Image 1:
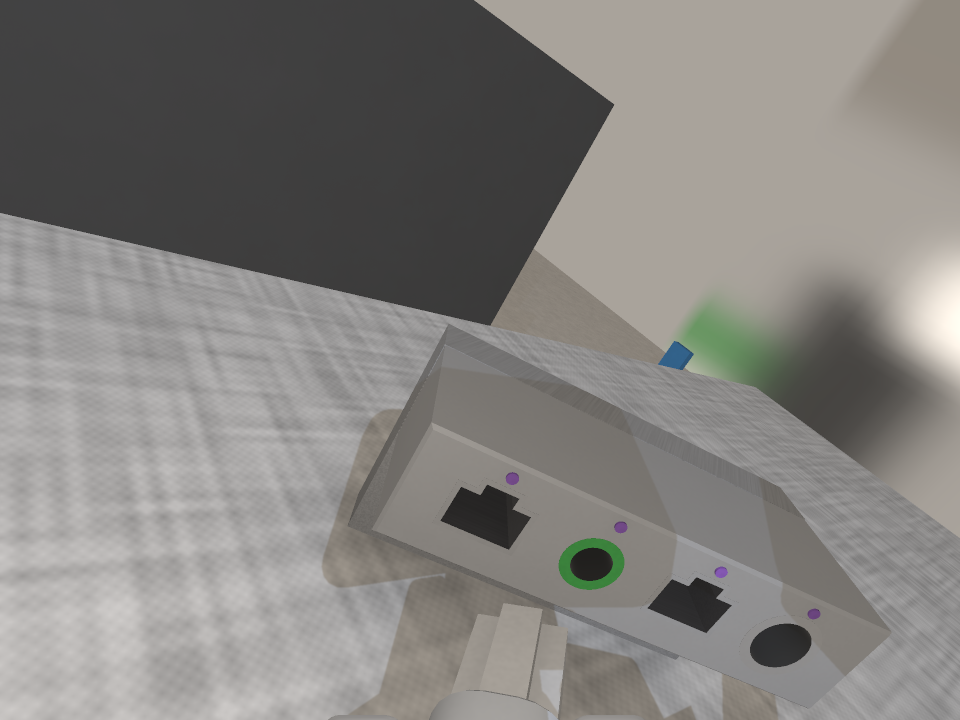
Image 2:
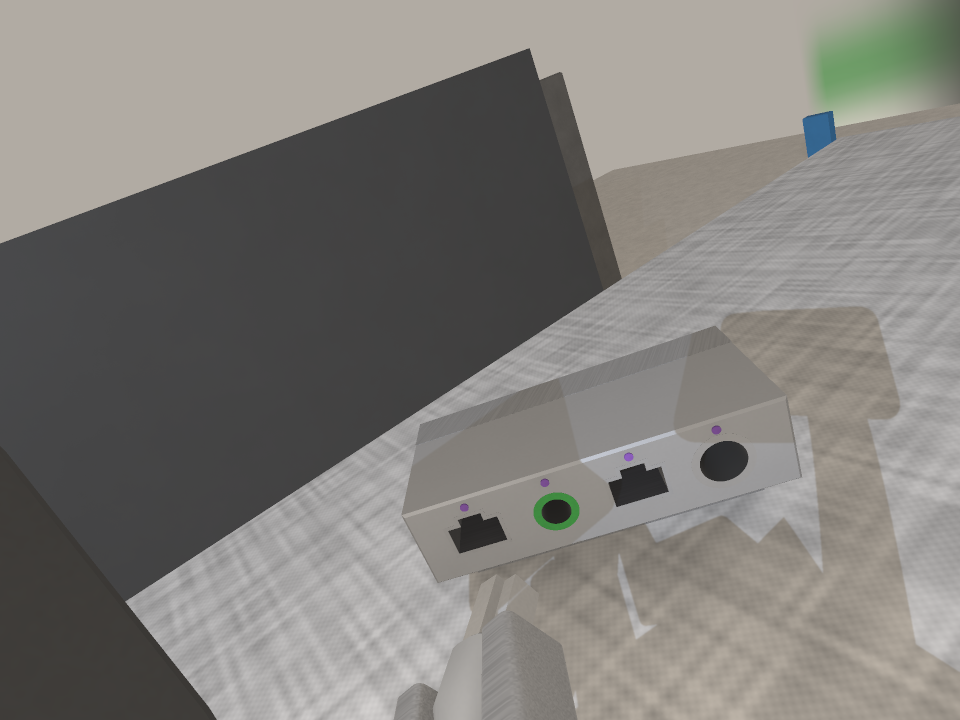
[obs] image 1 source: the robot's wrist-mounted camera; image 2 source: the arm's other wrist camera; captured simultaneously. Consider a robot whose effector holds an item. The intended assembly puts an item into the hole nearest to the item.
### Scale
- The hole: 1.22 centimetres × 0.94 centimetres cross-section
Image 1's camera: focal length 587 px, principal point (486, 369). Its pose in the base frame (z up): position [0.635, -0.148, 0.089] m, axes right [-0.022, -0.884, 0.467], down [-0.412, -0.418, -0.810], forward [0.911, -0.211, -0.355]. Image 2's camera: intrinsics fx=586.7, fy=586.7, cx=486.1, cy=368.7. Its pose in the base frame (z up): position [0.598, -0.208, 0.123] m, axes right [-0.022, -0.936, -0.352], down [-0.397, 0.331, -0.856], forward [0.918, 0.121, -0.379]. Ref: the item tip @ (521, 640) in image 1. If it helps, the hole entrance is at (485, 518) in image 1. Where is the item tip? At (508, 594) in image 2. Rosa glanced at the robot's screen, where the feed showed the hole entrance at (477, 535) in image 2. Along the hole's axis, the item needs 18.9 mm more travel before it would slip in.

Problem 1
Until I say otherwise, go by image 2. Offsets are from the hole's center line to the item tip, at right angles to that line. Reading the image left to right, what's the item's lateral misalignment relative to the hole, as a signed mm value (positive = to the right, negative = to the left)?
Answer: +6.6 mm
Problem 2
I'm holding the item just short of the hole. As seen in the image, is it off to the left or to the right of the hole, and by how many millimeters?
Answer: To the right, 6.6 mm
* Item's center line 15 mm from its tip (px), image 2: (491, 658)
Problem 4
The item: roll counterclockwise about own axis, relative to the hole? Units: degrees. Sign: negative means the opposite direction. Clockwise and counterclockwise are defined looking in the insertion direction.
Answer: +27.9
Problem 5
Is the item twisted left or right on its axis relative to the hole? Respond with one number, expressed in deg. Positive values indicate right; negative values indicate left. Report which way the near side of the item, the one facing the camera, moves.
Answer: -27.9
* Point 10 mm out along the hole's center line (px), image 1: (485, 564)
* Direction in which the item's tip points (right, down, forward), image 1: [0.21, -0.27, 0.94]
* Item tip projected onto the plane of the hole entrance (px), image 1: (515, 542)
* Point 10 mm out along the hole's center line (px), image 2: (477, 565)
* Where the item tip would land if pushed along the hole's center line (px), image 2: (506, 533)
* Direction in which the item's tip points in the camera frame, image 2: [0.24, -0.45, 0.86]
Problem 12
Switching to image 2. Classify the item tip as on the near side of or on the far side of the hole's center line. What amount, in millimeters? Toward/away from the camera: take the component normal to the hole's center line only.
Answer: 0.4 mm to the near side
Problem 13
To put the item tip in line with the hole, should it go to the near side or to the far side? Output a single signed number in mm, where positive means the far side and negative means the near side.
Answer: +0.4
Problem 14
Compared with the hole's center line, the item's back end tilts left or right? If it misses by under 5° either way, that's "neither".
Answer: Left
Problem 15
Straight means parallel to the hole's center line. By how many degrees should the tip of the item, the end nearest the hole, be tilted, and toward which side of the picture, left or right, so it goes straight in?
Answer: 13.8° to the left
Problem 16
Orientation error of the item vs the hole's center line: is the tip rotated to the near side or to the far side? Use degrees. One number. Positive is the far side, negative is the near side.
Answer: -3.8
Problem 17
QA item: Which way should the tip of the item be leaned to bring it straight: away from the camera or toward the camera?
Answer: The tip should be leaned 3.8° away from the camera.
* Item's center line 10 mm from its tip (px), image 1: (508, 702)
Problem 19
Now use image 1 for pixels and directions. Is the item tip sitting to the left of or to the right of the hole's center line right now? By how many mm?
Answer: 4.6 mm right
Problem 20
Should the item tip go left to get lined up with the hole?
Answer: Yes
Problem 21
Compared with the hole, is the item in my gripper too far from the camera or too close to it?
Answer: It's too far from the camera.
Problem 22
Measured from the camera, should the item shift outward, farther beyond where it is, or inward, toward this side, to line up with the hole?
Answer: Inward
